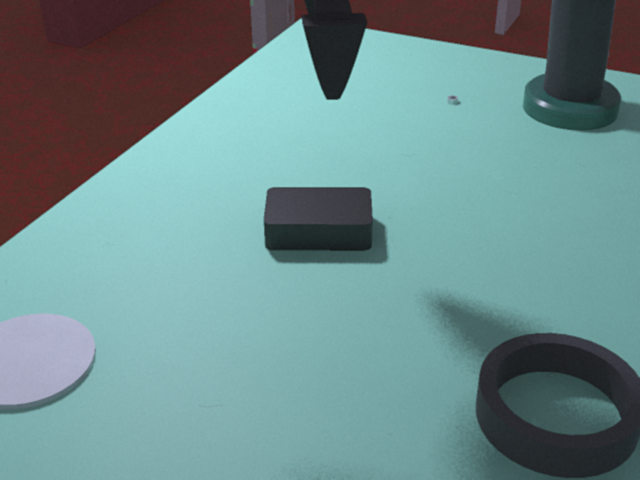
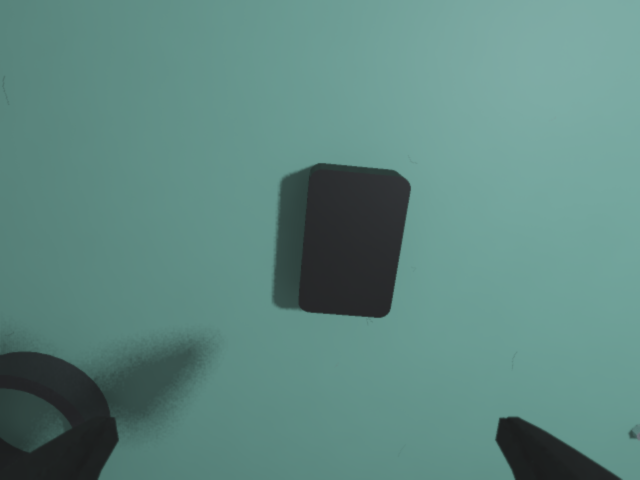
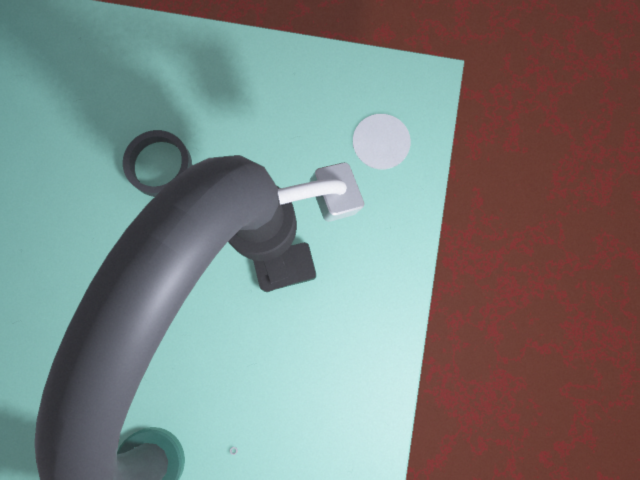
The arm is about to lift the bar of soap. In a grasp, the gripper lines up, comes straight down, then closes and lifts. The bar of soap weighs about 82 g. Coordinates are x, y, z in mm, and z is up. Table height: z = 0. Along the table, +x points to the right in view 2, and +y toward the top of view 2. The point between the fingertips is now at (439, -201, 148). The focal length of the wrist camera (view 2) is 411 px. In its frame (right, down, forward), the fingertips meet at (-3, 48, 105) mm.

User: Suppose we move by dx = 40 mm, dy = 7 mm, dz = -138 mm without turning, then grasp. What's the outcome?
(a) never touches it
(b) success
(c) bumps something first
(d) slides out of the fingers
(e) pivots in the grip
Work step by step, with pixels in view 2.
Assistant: Open fingertips: (296, 235) and (465, 237)
Their height above the table: 10 mm
Way in: clear.
The fingers overlap it by 14 mm from their tips.
Width at the pads: 52 mm
Once gripped, the pads press on it about 5° from head-on.
Weight: about 82 g
Center of mass: (350, 241), 2 mm horizontally from the middle of where it's gripped
The pads can hold that.
Answer: b

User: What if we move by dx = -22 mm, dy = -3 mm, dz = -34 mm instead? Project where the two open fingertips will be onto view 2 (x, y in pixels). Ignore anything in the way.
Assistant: (97, 357) and (387, 359)

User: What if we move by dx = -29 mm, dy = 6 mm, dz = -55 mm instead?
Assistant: (103, 307) and (361, 309)

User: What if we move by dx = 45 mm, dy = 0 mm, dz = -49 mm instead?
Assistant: (299, 327) and (559, 328)

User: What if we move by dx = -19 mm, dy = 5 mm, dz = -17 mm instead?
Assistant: (74, 370) and (408, 371)

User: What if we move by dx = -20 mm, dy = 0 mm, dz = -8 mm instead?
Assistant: (58, 407) and (414, 407)
